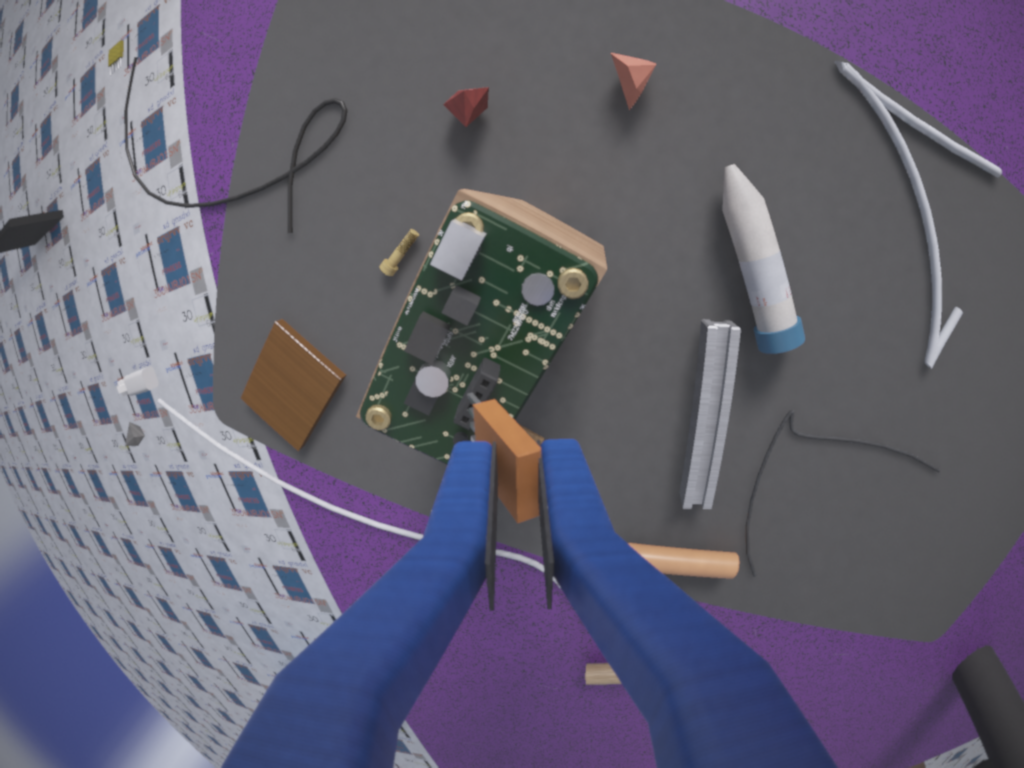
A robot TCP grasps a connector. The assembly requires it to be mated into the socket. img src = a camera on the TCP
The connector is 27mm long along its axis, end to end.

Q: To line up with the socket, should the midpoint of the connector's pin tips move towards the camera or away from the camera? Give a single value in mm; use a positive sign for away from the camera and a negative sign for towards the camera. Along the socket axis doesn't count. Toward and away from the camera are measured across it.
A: 0.0
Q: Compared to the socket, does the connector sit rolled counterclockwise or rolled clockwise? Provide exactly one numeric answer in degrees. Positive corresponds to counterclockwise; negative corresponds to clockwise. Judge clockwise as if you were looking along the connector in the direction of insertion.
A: +30
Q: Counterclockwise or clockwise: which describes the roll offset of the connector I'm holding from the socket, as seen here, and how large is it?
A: Counterclockwise, 30°.
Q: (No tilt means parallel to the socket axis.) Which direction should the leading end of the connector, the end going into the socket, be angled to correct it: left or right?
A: right
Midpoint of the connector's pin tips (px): (471, 416)
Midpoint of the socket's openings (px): (475, 402)
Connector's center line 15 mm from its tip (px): (500, 452)
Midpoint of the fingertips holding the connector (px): (516, 463)
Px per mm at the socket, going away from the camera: 3.9
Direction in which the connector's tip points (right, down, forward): [-0.43, -0.40, 0.81]
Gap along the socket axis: 6.8 mm
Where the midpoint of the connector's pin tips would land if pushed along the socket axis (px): (474, 402)
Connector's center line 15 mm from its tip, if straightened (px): (462, 455)
